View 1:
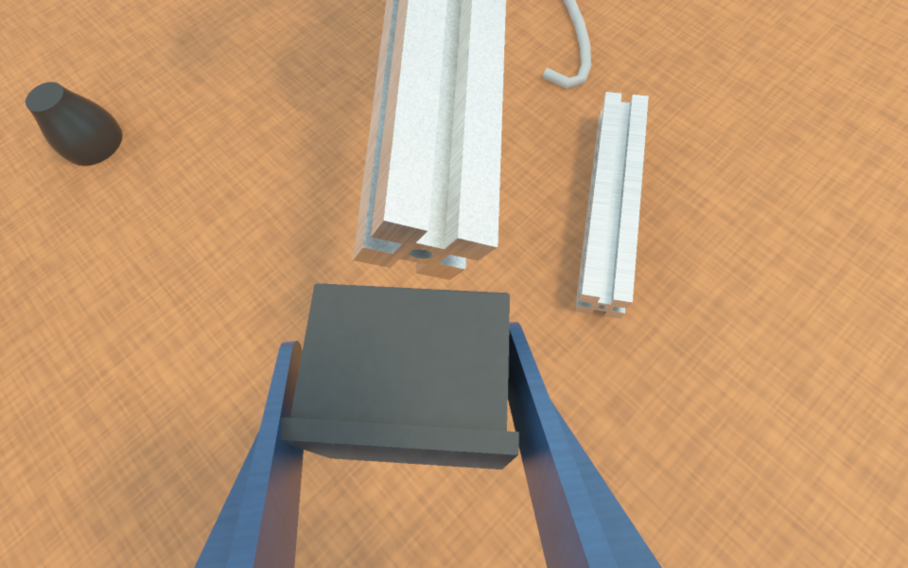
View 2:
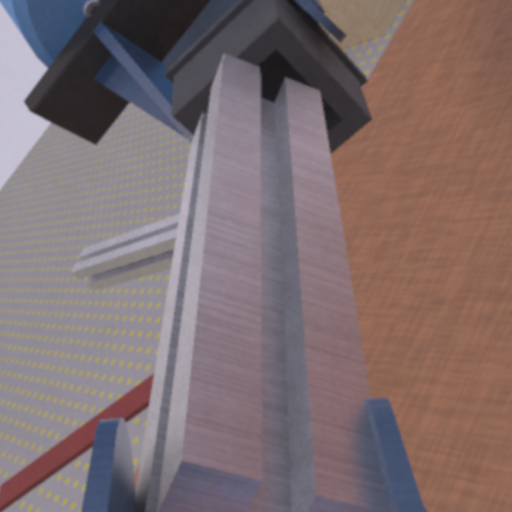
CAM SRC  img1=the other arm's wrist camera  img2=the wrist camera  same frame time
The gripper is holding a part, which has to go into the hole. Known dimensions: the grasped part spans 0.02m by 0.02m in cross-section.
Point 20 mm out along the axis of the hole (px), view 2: [279, 163]
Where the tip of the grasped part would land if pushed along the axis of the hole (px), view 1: [416, 306]

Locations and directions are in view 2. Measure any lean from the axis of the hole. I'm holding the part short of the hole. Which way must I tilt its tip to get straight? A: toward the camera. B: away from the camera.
A

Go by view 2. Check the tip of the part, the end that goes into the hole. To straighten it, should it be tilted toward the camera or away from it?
Toward the camera
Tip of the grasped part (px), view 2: [254, 118]

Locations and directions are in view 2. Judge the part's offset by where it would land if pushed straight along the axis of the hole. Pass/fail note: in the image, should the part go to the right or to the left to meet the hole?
To the right

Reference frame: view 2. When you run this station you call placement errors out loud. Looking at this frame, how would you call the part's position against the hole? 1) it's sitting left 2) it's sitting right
1
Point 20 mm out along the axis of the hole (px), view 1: [428, 223]
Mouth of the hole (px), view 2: [273, 118]

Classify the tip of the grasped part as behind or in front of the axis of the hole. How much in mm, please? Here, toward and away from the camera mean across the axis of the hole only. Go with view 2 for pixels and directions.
5.2 mm in front

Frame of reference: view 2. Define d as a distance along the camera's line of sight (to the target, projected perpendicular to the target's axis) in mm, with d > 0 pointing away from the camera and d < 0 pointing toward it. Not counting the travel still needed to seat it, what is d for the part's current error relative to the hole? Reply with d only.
-5.2
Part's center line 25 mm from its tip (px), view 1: [431, 134]
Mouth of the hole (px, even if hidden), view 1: [419, 319]
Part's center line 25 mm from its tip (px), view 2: [254, 173]
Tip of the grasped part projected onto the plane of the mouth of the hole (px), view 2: [252, 97]
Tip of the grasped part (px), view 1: [421, 254]

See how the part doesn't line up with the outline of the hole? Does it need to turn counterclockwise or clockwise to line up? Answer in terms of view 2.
clockwise

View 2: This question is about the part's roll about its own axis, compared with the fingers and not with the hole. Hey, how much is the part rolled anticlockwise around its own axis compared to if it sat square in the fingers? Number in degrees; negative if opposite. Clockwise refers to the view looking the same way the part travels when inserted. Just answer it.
-23

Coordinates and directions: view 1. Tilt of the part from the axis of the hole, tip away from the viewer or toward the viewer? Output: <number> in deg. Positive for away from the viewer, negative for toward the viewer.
4

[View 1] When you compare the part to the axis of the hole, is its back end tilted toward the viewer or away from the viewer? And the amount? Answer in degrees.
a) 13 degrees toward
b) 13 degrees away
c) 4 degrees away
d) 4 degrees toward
d

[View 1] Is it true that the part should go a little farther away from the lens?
Yes

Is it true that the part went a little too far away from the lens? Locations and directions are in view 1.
No

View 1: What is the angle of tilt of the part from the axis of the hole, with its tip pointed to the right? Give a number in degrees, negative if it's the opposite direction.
1
